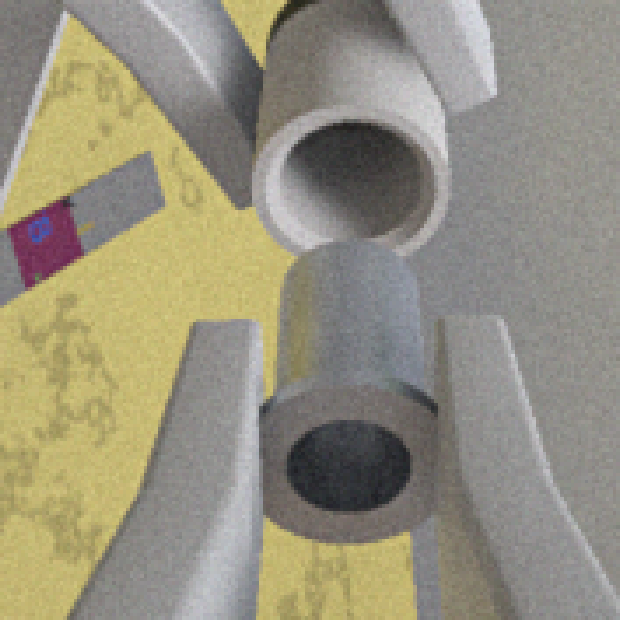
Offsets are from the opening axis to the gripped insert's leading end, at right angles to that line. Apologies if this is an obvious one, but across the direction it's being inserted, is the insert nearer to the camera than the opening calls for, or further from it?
further
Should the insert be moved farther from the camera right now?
No
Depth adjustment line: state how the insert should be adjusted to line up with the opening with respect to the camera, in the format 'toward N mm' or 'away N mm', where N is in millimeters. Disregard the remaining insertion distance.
toward 6.0 mm
